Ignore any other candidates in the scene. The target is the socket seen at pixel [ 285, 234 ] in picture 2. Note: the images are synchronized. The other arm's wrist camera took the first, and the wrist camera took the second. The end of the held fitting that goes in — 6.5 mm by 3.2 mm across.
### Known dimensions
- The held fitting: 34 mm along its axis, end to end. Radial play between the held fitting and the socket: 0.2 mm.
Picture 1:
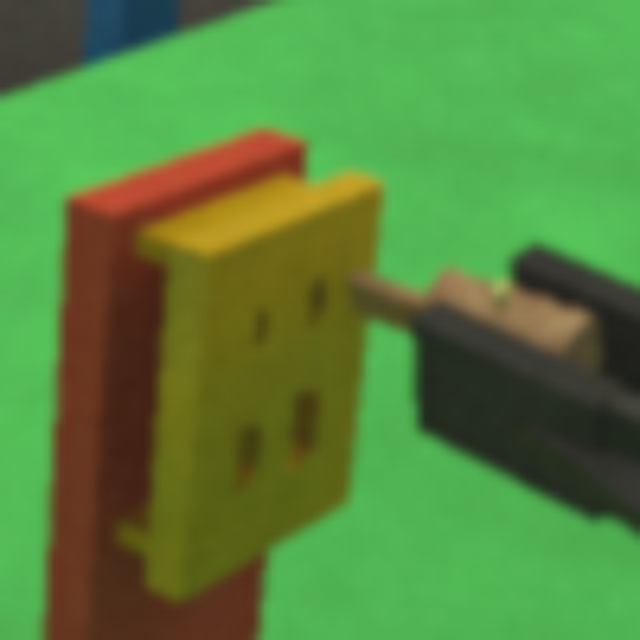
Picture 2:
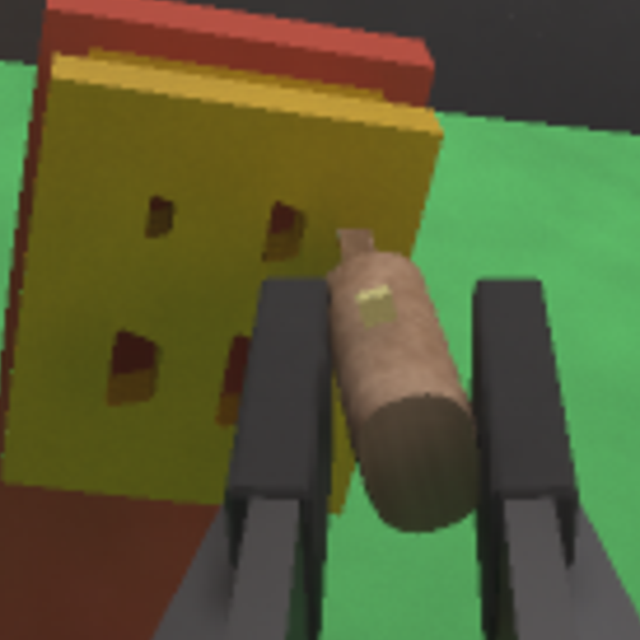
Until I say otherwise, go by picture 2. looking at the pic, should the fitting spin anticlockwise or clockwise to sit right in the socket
clockwise

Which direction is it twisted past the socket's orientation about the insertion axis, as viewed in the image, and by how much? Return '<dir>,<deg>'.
counterclockwise,26

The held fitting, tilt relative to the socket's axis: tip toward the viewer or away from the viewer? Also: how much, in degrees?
0 deg

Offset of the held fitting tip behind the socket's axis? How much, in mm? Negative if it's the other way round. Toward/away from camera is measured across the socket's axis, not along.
3

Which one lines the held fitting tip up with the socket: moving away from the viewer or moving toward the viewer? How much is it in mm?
3 mm toward

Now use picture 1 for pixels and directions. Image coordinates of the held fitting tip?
(356, 289)

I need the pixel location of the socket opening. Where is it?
(318, 299)

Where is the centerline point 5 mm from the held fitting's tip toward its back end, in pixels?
(388, 301)

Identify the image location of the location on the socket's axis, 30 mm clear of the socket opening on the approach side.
(519, 373)

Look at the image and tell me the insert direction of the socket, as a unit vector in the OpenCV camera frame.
[-0.80, -0.29, 0.53]

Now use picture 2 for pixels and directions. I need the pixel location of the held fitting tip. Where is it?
(358, 251)

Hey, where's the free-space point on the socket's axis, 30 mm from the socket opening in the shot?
(324, 418)

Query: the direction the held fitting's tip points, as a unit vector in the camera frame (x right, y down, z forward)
[-0.17, -0.38, 0.91]

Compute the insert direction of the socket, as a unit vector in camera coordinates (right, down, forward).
[-0.17, -0.38, 0.91]

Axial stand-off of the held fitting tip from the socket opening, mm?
1 mm

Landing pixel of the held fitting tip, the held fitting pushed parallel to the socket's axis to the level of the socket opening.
(356, 246)

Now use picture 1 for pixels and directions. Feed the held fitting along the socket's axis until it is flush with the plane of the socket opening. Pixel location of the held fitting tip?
(350, 287)

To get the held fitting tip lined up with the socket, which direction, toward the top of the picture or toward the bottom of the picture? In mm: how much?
3 mm down

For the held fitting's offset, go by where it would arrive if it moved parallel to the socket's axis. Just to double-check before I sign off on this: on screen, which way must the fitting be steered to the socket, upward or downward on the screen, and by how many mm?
Downward, 3 mm
